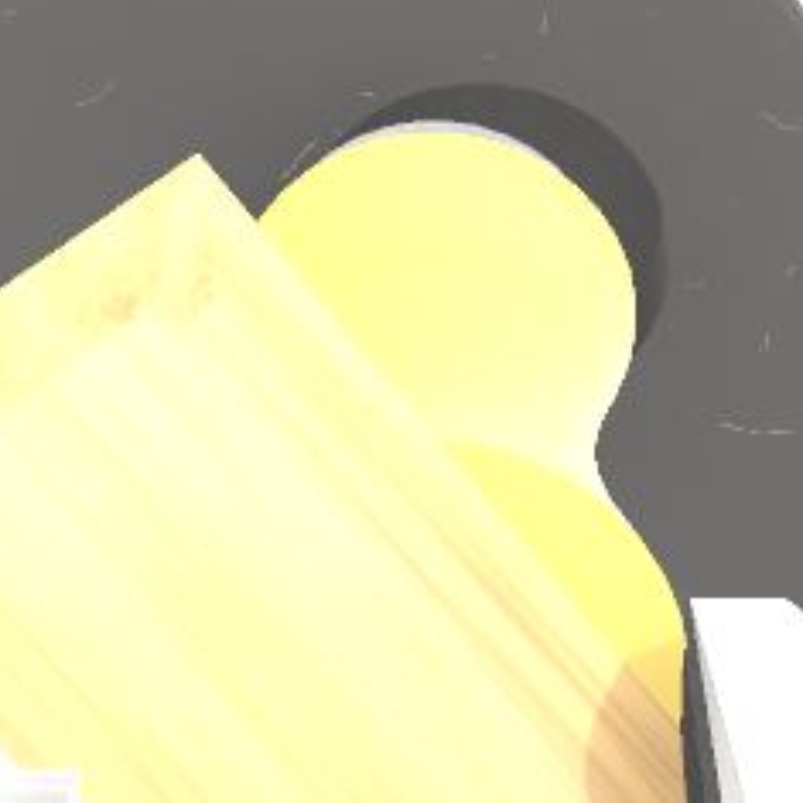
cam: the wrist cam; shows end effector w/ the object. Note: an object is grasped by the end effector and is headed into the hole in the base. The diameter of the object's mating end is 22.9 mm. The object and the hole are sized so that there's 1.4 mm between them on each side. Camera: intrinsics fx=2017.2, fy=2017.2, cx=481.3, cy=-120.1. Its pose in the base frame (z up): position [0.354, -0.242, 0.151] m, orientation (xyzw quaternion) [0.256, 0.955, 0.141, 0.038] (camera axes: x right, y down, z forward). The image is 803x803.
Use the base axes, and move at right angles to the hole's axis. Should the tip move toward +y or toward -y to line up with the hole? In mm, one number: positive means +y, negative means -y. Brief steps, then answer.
Move to the right ≈ 2.9 mm, along [-0.85, 0.52, 0.00]
Move further from the camera ≈ -0.5 mm, along [0.52, 0.85, 0.00]
y: 2.9 × 0.52 + -0.5 × 0.85 = 1.1 mm
=> +1.1
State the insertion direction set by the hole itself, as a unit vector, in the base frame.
[0.00, 0.00, -1.00]
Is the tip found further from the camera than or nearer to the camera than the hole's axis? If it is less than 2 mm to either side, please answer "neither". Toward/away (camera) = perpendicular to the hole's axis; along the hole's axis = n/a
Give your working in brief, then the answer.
Tip at (435, 271), hole at (479, 260)
Gap along the axis ≈ 0.7 mm
Pushed straight in, it lands at (435, 266)
Its miss has a component of 6.6 px further from the camera
Scale that way ≈ 13.37 px/mm
Offset = 6.6 / 13.37 = 0.5 mm
=> neither
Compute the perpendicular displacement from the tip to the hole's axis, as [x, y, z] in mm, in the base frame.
[-2.8, 1.1, 0.0]
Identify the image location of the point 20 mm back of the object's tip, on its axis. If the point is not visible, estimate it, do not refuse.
(427, 435)
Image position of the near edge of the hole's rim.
(484, 84)
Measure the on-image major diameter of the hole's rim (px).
380
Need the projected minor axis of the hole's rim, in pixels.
341
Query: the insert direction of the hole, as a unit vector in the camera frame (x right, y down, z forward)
[0.00, -0.29, 0.96]
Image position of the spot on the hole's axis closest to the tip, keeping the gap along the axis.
(479, 265)
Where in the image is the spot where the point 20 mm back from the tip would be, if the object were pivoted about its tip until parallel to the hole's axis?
(427, 435)
